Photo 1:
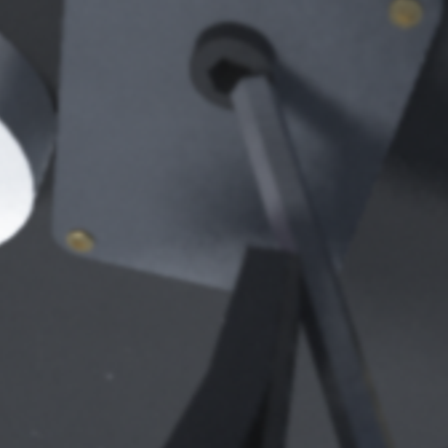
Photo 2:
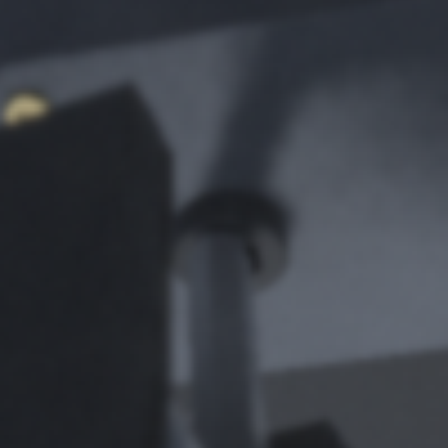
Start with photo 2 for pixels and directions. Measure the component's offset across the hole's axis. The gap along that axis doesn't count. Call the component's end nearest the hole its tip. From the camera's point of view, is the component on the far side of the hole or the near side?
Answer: The near side
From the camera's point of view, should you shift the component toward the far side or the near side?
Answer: The far side
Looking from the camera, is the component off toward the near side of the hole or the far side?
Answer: Near side
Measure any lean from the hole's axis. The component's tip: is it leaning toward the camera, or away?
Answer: away
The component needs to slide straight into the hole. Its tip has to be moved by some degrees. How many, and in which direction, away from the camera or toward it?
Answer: 22 degrees, toward the camera.
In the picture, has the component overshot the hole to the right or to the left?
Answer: It has overshot to the left.
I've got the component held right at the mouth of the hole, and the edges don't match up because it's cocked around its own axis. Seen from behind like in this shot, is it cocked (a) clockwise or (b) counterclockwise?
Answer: b
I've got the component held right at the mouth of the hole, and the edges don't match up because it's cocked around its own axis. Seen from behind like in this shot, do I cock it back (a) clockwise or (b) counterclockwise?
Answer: a
